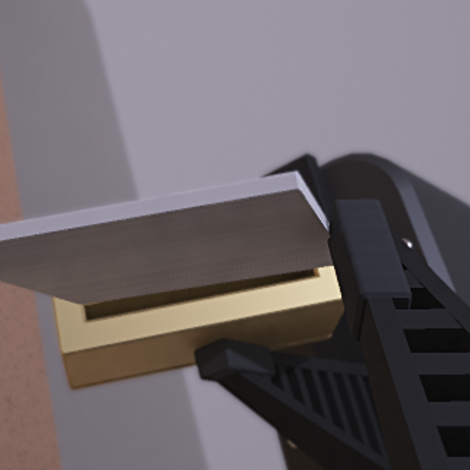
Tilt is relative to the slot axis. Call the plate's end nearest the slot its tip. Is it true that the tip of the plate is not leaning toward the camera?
Yes
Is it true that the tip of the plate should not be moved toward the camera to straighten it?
No
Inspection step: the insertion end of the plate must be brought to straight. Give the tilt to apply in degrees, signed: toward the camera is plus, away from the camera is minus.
16°
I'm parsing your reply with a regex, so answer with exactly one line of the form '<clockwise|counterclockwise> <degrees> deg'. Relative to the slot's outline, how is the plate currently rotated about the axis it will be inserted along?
clockwise 7 deg
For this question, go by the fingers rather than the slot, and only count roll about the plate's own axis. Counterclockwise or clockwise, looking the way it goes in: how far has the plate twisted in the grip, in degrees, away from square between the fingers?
counterclockwise, 6 degrees
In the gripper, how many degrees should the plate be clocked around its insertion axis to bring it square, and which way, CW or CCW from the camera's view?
6° CW
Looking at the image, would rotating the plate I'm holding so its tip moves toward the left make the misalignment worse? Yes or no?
No
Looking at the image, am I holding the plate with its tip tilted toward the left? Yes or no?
No
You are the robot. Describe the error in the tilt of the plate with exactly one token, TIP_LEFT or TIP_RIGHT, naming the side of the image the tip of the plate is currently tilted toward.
TIP_RIGHT
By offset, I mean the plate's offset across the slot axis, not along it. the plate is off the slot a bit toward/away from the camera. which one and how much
toward, 9.2 mm
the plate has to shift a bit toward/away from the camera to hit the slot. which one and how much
away, 9.2 mm
